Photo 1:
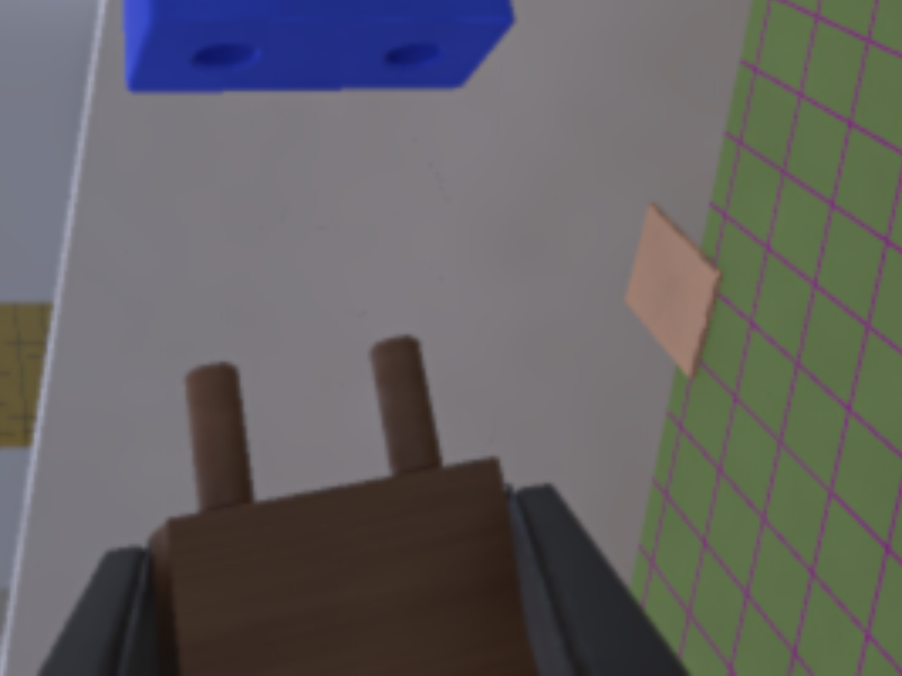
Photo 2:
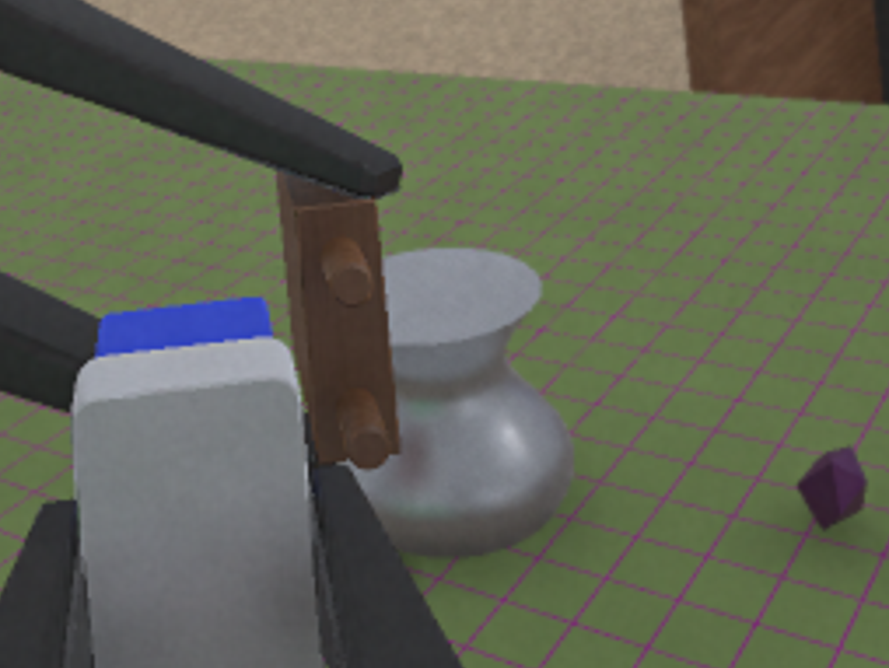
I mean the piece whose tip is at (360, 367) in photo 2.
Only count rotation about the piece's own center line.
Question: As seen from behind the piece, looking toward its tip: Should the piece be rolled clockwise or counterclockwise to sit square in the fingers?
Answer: Counterclockwise
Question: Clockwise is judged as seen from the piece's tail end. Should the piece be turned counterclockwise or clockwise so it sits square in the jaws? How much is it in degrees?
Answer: 17° counterclockwise
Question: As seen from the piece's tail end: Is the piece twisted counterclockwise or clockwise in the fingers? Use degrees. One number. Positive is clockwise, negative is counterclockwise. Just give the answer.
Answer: +17
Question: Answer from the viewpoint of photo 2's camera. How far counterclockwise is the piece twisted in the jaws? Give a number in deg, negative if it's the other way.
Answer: +17
